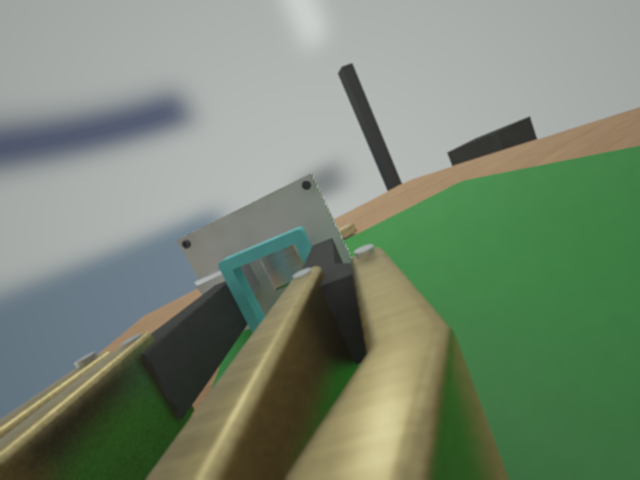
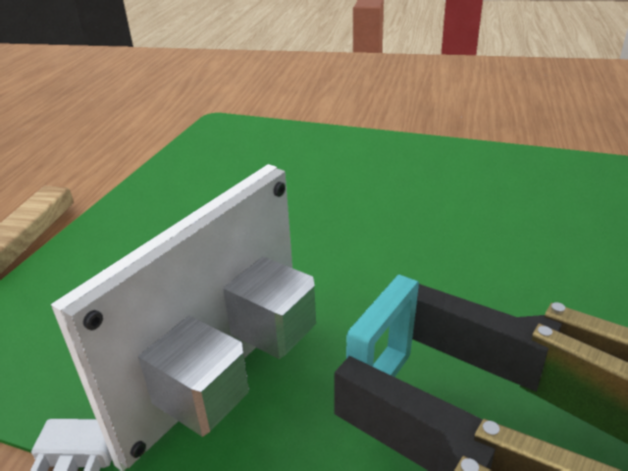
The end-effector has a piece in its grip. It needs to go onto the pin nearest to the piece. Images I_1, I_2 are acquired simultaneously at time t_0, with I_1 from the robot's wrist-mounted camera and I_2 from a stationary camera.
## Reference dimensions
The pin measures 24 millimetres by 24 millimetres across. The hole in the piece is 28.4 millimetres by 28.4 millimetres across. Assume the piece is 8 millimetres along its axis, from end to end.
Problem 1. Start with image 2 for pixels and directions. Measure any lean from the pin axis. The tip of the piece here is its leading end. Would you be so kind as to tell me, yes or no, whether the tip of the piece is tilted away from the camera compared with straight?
No
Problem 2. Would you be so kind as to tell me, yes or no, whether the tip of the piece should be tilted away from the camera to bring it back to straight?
Yes
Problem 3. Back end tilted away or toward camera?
away
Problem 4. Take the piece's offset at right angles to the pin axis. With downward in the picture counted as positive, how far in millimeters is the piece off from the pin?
-4 mm
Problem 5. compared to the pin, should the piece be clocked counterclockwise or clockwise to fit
counterclockwise
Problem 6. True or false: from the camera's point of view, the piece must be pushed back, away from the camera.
False
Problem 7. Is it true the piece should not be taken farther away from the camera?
Yes
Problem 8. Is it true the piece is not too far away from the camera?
No
